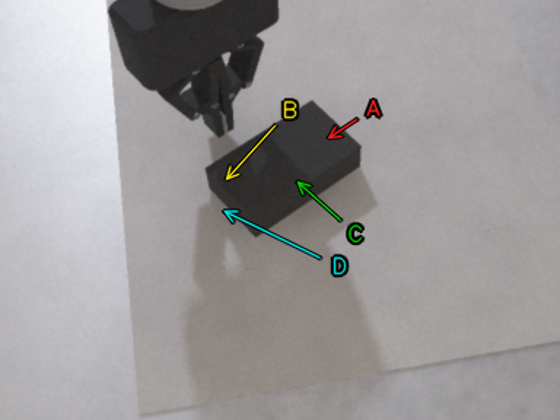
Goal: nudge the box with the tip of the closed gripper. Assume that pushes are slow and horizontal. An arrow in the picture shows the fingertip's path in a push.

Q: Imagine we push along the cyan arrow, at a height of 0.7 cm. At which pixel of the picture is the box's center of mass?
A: (284, 167)

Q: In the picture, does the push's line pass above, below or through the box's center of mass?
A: Below it

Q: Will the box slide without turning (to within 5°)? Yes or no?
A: No
